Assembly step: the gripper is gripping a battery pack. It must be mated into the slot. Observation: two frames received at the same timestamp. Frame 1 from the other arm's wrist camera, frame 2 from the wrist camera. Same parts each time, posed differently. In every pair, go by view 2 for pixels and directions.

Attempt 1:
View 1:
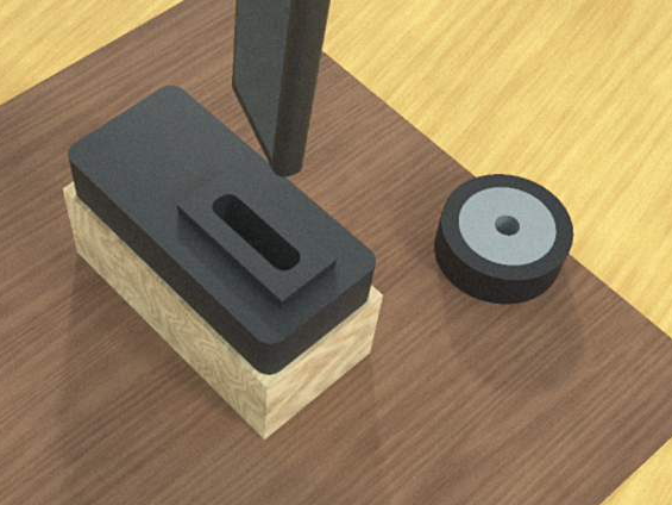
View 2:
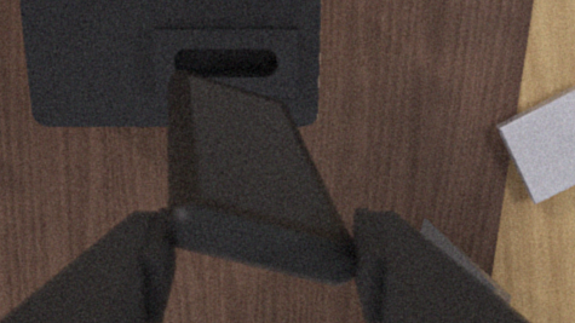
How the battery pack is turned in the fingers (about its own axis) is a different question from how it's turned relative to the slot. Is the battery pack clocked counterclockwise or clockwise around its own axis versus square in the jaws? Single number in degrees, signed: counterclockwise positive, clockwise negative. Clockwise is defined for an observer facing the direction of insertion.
-19
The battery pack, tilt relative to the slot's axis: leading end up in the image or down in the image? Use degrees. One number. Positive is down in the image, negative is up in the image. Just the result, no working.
-4
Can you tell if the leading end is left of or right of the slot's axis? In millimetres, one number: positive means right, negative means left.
2.8

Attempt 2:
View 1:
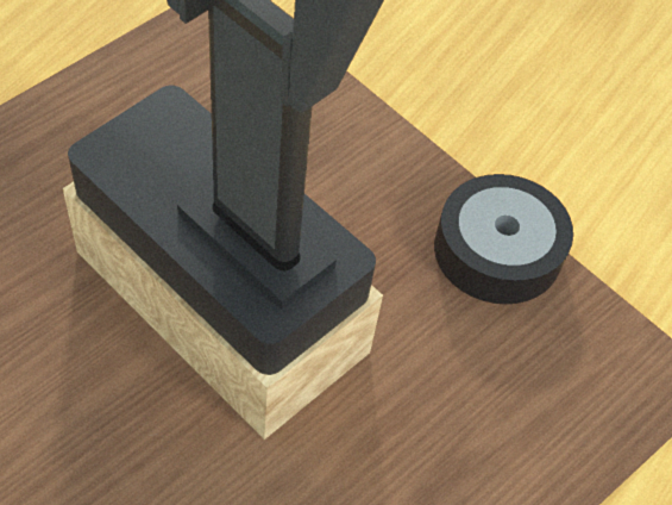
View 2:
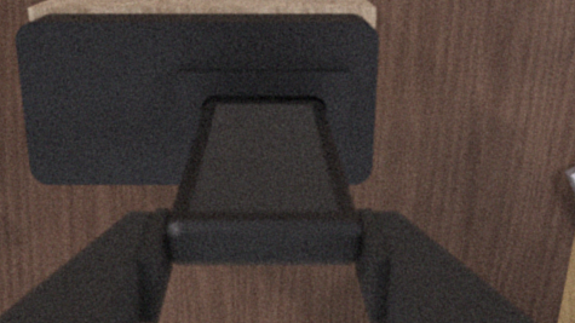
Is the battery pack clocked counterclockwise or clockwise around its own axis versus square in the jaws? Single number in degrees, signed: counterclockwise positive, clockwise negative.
0
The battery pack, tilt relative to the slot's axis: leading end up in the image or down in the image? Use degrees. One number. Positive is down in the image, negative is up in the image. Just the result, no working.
0
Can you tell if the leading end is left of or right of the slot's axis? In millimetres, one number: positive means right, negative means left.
0.0

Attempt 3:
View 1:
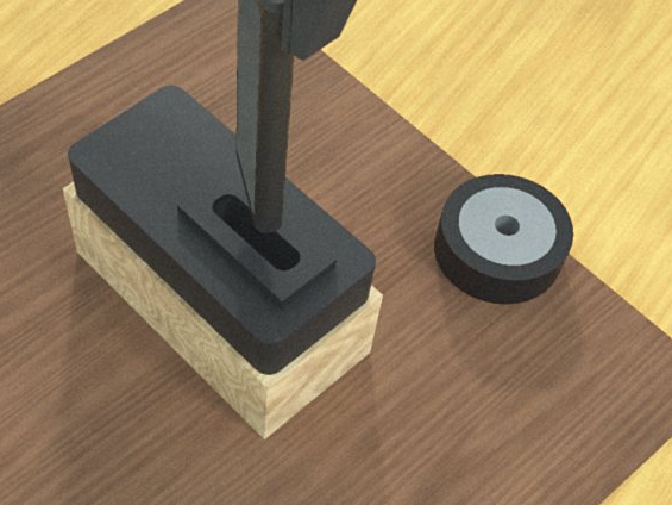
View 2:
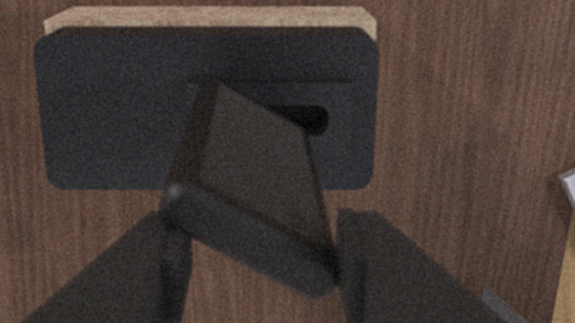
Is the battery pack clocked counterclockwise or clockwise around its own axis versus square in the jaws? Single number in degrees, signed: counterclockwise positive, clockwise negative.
-31
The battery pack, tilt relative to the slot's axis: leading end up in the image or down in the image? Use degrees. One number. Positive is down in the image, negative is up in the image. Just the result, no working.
0
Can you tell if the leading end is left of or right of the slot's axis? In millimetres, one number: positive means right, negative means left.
-4.2

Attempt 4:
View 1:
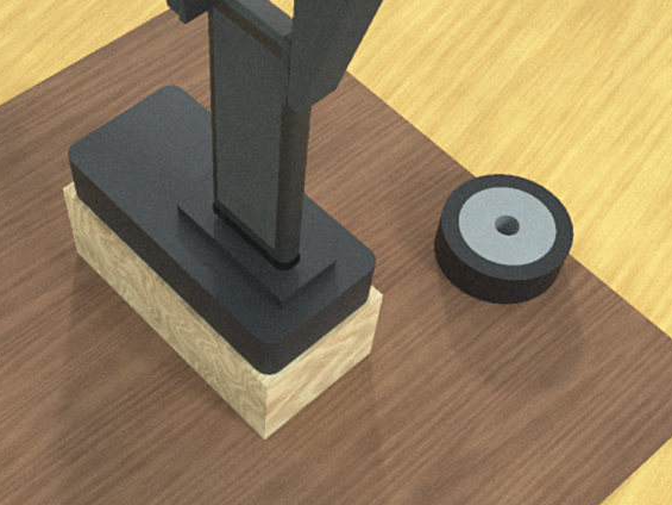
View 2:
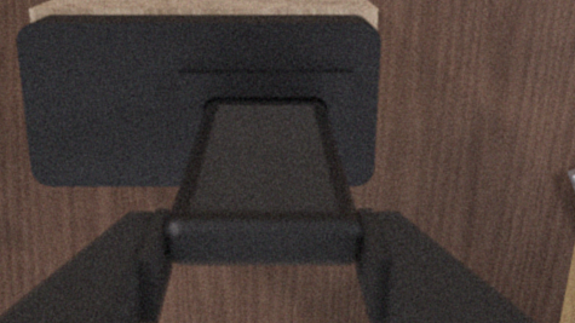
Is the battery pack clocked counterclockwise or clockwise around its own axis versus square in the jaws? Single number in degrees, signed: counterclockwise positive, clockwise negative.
0
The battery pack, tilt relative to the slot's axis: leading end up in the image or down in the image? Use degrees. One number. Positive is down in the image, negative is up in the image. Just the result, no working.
0
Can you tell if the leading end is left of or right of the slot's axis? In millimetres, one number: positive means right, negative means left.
0.0

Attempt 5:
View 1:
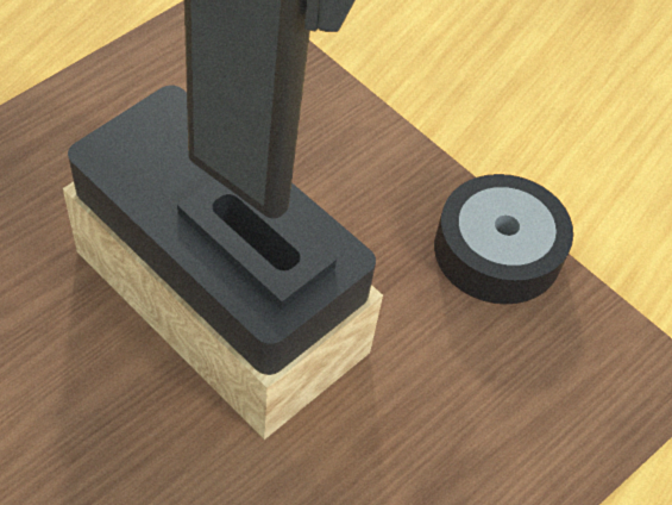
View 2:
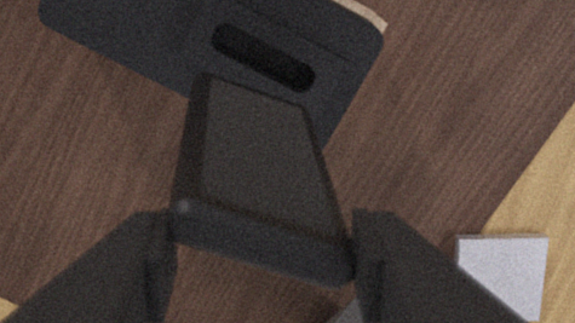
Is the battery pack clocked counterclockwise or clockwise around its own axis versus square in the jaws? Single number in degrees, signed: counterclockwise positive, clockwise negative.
-20
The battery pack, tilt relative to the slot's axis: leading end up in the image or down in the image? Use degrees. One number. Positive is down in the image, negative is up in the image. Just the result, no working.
-3
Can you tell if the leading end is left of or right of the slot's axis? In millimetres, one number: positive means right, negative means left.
-3.2
